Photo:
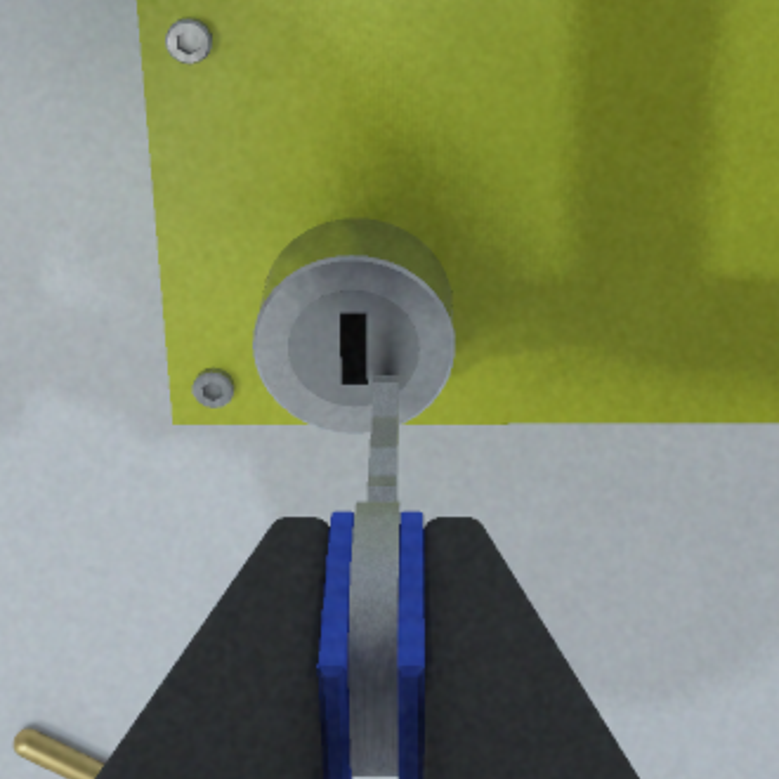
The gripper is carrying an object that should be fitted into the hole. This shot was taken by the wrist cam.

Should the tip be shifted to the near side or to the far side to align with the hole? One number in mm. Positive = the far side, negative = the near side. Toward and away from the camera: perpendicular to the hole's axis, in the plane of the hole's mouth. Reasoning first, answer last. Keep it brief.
Tip at [386, 388], hole at [353, 349]
Gap along the axis ≈ 1.7 mm
Pushed straight in, it lands at [387, 380]
Its miss has a component of 29.3 px to the far side
Scale that way ≈ 7.92 px/mm
Offset = 29.3 / 7.92 = 3.7 mm
So: -3.7

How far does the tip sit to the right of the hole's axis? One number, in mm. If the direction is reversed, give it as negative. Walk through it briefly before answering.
Tip at [386, 388], hole at [353, 349]
Gap along the axis ≈ 1.7 mm
Pushed straight in, it lands at [387, 380]
Its miss has a component of 35.3 px right
Scale that way ≈ 9.01 px/mm
Offset = 35.3 / 9.01 = 3.9 mm
So: +3.9
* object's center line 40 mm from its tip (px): [377, 638]
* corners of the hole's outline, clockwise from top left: [339, 313], [366, 313], [367, 384], [341, 384]
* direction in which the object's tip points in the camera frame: [0.00, -0.38, 0.93]
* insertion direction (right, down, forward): [0.00, -0.38, 0.92]
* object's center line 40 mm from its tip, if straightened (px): [376, 639]
